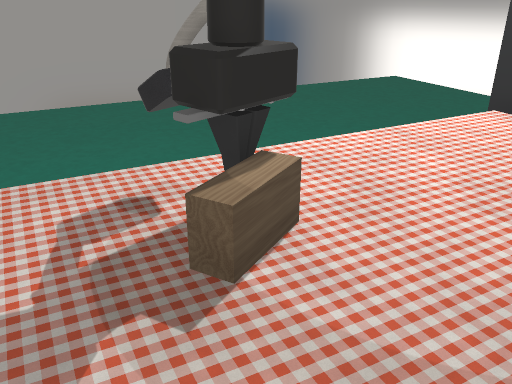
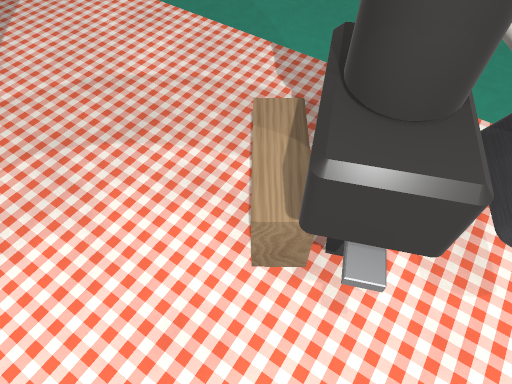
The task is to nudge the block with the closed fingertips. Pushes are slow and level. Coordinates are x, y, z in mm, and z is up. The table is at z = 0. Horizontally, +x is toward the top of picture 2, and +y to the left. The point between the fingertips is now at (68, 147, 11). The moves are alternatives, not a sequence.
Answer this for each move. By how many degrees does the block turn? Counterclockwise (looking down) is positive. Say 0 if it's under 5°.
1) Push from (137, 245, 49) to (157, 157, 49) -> -43
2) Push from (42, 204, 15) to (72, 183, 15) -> 8
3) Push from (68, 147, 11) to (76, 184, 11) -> -27
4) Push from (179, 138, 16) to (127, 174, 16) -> 21
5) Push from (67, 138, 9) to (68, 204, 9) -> -43
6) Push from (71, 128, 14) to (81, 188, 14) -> -31
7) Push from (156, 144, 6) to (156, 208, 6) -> 47
